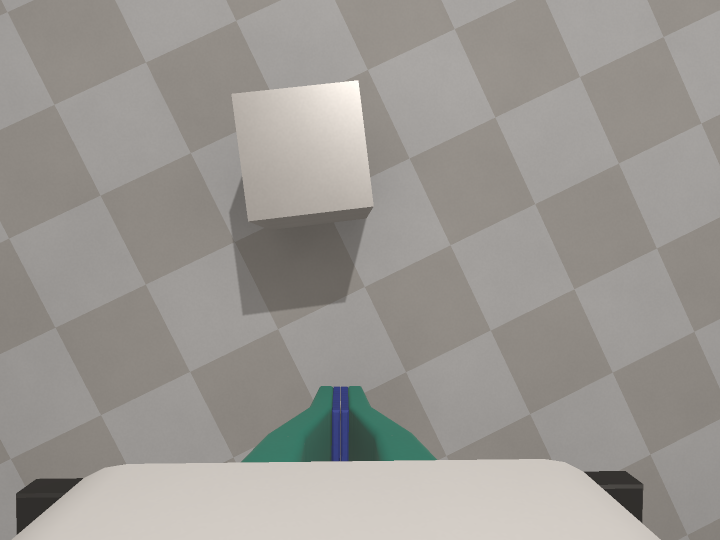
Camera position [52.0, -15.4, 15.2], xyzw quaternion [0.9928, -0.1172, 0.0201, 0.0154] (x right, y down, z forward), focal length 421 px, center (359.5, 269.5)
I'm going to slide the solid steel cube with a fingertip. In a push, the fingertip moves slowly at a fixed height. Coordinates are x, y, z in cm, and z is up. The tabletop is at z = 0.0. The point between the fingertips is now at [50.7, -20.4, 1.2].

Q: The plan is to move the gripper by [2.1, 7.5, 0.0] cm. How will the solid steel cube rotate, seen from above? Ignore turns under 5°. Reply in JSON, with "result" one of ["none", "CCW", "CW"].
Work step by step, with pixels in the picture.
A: The push goes from [340, 414] to [349, 182].
In the picture, it goes mostly up.
The center of mass is at [308, 164]. Projected to the push's height, it's at [309, 168].
The push's line passes right of the center of mass.
Pushing up, right of the center of mass, turns it counterclockwise.
Answer: {"result": "CCW"}

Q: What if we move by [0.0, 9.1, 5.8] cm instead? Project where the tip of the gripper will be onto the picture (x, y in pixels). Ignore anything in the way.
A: [227, 67]

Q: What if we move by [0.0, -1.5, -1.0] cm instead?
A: [350, 444]
